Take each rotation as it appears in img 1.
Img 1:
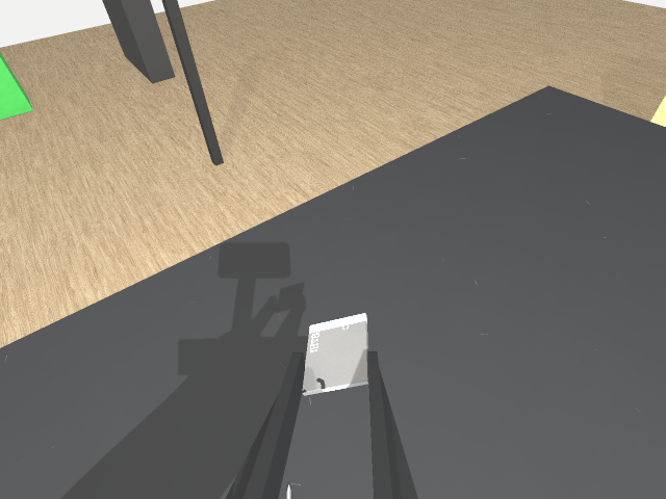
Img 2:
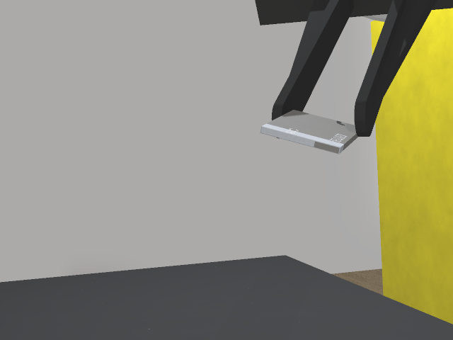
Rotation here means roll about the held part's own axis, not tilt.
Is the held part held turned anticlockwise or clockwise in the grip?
anticlockwise

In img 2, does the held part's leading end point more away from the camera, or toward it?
toward

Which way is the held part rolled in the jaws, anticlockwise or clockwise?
anticlockwise
